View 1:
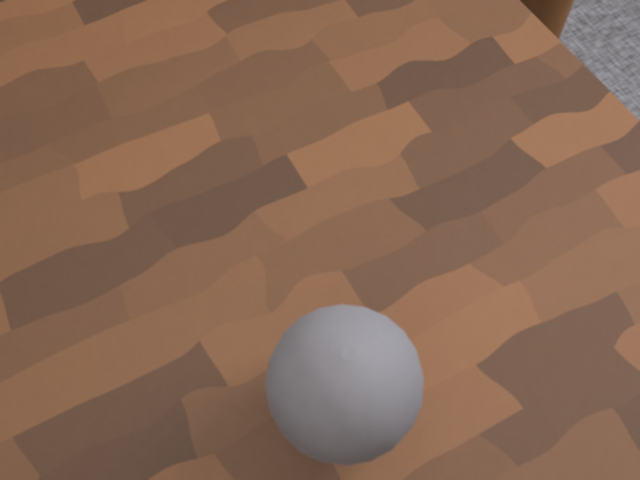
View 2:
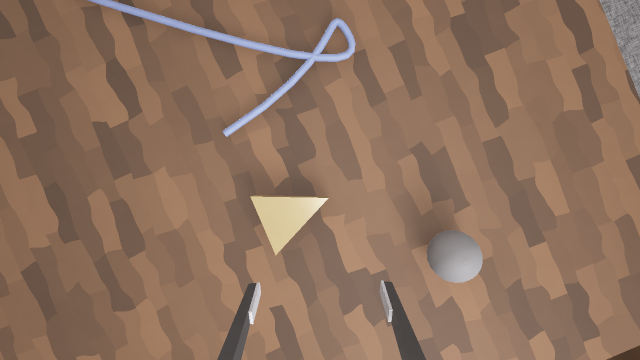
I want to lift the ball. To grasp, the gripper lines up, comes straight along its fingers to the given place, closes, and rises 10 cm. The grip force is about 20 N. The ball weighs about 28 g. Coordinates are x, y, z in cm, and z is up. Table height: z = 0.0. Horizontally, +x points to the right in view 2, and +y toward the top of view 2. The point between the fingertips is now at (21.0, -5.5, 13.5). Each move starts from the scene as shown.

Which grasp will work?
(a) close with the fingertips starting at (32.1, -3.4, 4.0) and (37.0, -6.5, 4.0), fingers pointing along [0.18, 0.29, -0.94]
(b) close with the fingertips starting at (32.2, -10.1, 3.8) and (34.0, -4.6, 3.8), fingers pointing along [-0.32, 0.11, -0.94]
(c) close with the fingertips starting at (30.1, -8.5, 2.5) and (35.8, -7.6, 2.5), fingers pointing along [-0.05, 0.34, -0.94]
(c)

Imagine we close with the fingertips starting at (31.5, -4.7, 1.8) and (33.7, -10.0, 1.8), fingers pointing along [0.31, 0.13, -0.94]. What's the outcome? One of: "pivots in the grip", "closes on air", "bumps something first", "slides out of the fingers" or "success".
success

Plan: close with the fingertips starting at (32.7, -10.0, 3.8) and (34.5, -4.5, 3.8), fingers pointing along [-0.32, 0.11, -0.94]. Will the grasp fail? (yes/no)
yes

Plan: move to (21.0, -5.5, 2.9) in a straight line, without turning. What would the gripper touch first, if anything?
Nothing

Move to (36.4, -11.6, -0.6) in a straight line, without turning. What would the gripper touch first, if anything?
The table

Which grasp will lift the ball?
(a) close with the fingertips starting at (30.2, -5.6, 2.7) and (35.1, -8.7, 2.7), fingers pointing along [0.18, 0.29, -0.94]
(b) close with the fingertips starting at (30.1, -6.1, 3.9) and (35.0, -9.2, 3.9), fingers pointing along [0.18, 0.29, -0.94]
(a)

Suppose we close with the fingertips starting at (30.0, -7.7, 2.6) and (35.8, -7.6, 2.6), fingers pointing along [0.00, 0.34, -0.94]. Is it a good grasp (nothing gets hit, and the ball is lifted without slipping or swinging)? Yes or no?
Yes

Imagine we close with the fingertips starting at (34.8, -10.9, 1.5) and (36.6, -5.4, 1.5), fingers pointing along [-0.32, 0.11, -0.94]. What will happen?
The fingers miss it, and close on air.

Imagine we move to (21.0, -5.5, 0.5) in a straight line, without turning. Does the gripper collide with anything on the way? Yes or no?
Yes

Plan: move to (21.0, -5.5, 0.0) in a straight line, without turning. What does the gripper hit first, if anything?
The triangular plastic block
